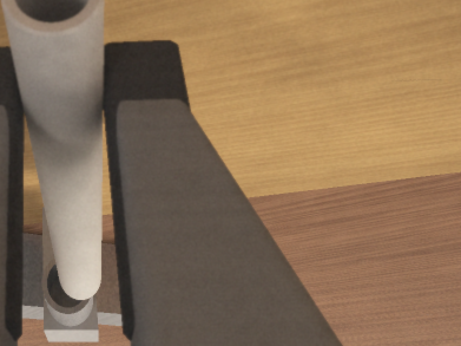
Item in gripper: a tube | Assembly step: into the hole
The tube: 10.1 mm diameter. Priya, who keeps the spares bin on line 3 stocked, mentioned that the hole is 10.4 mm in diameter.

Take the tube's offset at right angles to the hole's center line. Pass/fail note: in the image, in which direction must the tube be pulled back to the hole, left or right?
Left

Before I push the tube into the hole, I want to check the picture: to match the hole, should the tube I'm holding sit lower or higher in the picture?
higher

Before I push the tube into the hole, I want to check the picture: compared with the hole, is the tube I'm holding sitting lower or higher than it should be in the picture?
lower
